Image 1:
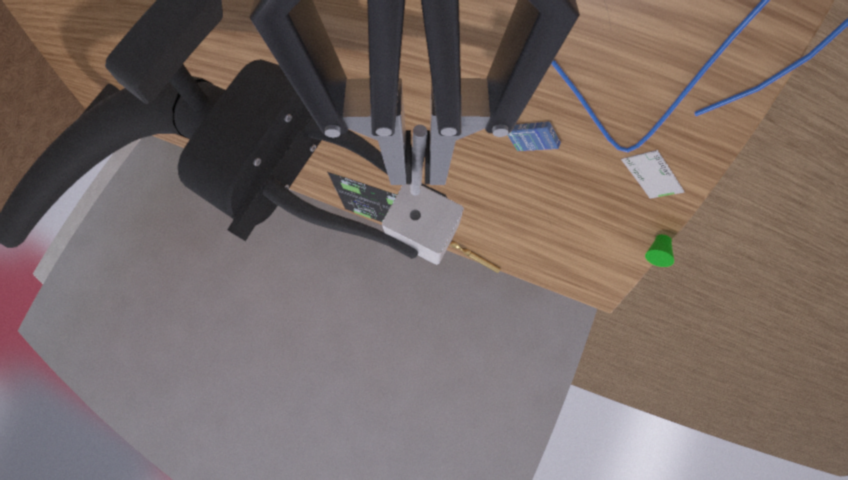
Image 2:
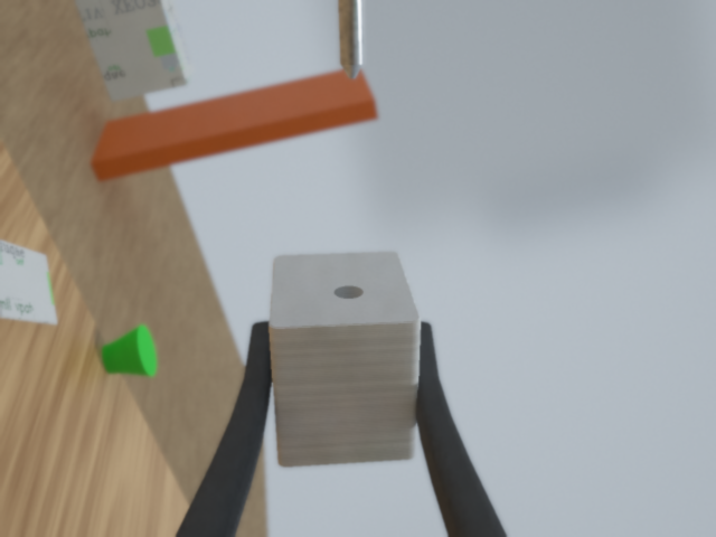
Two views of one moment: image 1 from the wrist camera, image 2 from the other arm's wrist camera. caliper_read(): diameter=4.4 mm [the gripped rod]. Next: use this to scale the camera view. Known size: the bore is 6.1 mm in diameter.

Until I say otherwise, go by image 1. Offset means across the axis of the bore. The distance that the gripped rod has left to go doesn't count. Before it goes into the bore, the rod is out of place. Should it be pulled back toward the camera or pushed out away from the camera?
Pushed out

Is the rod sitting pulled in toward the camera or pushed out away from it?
Pulled in toward the camera, 1.7 mm.

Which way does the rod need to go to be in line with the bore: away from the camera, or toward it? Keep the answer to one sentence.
It needs to go away from the camera.

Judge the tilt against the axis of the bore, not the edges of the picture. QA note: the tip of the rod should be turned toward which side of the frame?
Right

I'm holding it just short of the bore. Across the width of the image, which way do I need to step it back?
To the left.

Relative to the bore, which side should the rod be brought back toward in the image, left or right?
Left

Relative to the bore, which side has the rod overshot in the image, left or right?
Right
